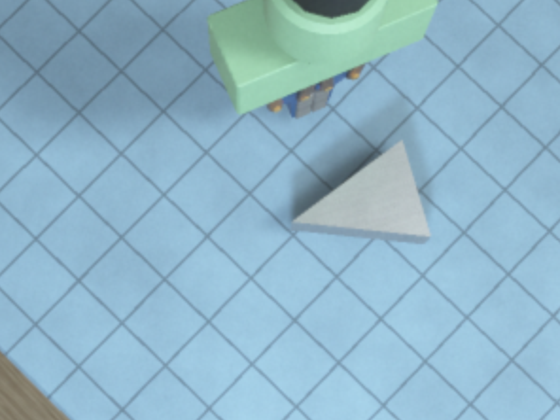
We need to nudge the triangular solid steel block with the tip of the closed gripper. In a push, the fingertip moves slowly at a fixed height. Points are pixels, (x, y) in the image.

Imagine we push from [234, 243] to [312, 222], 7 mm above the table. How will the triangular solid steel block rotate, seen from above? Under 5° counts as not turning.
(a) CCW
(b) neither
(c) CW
b
